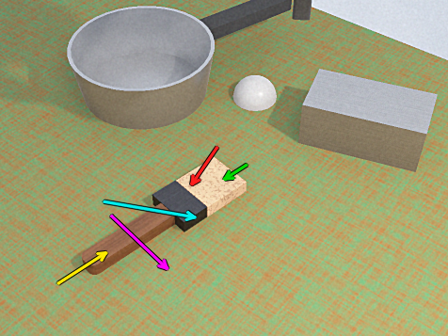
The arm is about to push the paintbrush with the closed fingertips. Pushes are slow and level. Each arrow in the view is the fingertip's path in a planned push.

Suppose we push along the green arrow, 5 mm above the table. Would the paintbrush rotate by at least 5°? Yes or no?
No

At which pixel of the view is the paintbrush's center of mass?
(173, 209)

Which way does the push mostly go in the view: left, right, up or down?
left

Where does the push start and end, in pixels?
From (246, 165) to (224, 178)
